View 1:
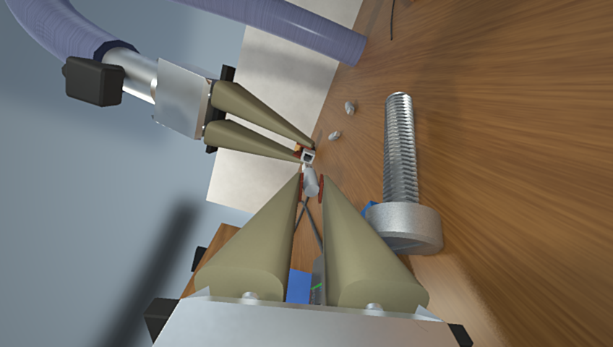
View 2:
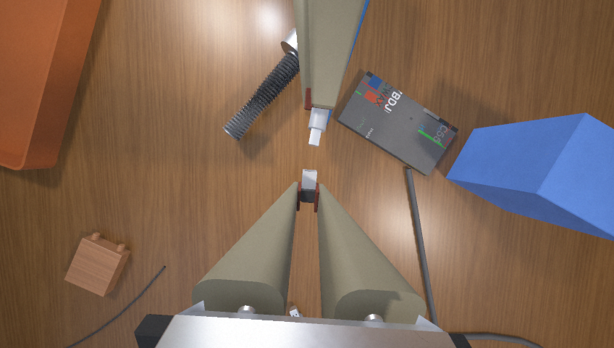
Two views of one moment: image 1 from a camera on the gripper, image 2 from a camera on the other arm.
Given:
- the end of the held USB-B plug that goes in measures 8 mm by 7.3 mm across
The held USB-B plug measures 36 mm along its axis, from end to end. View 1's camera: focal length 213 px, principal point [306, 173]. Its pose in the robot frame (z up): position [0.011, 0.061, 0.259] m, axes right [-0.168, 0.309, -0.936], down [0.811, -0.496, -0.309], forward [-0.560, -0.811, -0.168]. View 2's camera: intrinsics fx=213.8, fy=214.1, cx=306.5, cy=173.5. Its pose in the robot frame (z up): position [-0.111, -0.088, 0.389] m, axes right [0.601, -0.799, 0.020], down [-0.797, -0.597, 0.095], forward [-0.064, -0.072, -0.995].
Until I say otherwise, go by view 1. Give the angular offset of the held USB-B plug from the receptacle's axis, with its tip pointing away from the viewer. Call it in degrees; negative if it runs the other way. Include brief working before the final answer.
If it were straight, the held USB-B plug would be seen about 22° from end-on
It's seen about 32° from end-on
Its rear end leans 32 - 22 = 10° away from the viewer, so its tip points toward the viewer
=> -10
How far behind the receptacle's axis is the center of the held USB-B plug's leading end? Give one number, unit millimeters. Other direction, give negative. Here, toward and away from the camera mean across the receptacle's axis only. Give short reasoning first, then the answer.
View 1: tip at [306, 166], receptacle at [307, 158]
View 2: tip at [313, 145], receptacle at [309, 170]
Let g be the gap along the axis, d the offset away from view 1's camera, and s the offset to the right in view 1
s ≈ -0.4 mm
In view 1 it looks 7.5 mm out along the axis: 0.33 g + 0.94 d = 7.5
In view 2 it looks 18.7 mm out along the axis: 0.99 g + 0.04 d + 0.13 s = 18.7
Solving: g = 18.9 mm, d = 1.3 mm
=> +1.3
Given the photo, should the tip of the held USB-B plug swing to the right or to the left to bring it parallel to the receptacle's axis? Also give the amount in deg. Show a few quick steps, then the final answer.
Tip at [306, 166]
30 mm back along its center line: [310, 186]
If it were straight, that would be at [305, 180]
The difference has a component of 6.0 px to the right
At about 1.29 px/mm, that's 6.0 / 1.29 = 4.7 mm
Its rear end leans asin(4.7 / 30) = 9° that way, so its tip points to the left
=> right, 9 degrees
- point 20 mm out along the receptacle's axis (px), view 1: [307, 165]
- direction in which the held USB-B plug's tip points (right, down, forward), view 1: [-0.11, -0.55, 0.83]
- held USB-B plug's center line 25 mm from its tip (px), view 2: [319, 113]
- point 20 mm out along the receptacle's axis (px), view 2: [311, 144]
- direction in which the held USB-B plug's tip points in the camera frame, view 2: [-0.19, 0.98, -0.05]
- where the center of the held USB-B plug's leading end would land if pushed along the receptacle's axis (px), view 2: [311, 170]
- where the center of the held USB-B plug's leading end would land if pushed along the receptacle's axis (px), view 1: [307, 159]
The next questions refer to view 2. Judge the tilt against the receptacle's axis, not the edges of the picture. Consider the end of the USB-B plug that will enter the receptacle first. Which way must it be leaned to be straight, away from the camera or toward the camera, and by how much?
Away from the camera, 12°
